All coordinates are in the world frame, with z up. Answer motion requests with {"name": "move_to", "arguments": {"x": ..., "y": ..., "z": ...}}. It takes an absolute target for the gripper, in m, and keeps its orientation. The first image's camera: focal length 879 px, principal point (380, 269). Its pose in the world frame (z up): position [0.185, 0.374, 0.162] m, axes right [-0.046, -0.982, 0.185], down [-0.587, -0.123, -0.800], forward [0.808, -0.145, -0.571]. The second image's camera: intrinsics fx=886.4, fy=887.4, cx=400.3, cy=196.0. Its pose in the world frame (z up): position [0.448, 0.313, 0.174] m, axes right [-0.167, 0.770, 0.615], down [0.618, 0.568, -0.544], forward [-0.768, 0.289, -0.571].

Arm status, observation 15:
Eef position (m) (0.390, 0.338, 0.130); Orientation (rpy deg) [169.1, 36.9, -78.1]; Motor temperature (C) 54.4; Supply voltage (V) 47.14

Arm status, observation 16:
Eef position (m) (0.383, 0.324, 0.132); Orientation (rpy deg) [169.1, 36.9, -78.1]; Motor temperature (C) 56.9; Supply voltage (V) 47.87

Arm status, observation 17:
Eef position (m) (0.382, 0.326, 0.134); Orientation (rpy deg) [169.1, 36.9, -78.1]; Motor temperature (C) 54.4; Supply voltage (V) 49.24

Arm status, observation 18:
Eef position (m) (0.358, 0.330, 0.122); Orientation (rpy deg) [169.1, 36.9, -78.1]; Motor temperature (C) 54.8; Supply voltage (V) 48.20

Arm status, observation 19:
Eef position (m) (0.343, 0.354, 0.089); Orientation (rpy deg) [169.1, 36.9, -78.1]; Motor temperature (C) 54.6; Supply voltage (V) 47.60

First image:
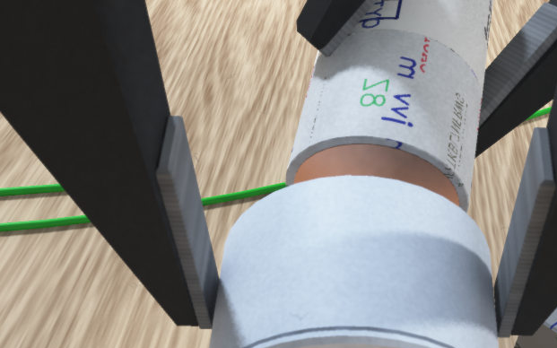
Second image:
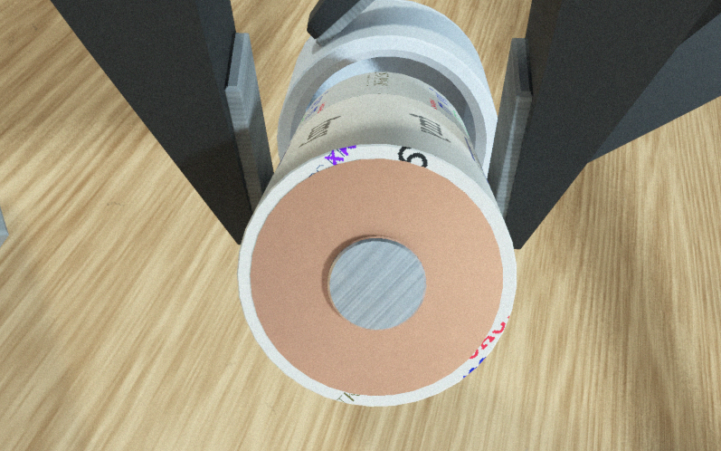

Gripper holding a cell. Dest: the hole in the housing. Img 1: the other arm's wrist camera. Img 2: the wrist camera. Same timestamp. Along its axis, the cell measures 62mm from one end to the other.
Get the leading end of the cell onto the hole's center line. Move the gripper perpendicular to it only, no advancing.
{"name": "move_to", "arguments": {"x": 0.343, "y": 0.357, "z": 0.088}}
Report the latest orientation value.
[169.1, 36.9, -78.1]
